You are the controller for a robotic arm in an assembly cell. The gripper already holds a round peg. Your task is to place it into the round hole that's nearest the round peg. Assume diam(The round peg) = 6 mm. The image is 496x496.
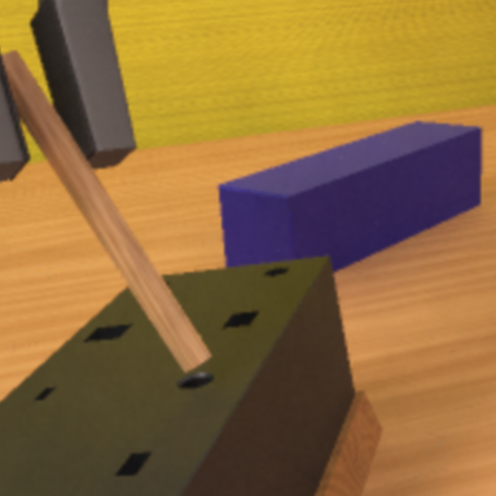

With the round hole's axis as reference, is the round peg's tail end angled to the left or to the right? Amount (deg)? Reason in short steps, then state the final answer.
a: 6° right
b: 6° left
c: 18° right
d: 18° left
Leading end at (197, 363)
50 mm back along its center line: (45, 126)
If it were straight, that would be at (129, 92)
The difference has a component of 92.5 px to the left
At about 5.85 px/mm, that's 92.5 / 5.85 = 15.8 mm
Its tail end leans asin(15.8 / 50) = 18° that way, so its leading end points to the right
=> d
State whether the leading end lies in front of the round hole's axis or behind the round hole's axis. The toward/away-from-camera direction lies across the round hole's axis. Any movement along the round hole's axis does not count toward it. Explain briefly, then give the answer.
Leading end at (197, 363), round hole at (195, 381)
Gap along the axis ≈ 4.5 mm
Pushed straight in, it lands at (203, 384)
Its miss has a component of 5.6 px toward the viewer
Scale that way ≈ 1.9 px/mm
Offset = 5.6 / 1.9 = 2.9 mm
=> In front
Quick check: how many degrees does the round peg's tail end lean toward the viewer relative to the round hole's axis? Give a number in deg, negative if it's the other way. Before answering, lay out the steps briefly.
If it were straight, the round peg would be seen about 70° from end-on
It's seen about 82° from end-on
Its tail end leans 82 - 70 = 12° away from the viewer, so its leading end points toward the viewer
=> -12
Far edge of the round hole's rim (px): (193, 375)
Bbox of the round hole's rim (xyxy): [178, 373, 211, 388]
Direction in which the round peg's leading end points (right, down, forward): [0.51, 0.83, 0.24]
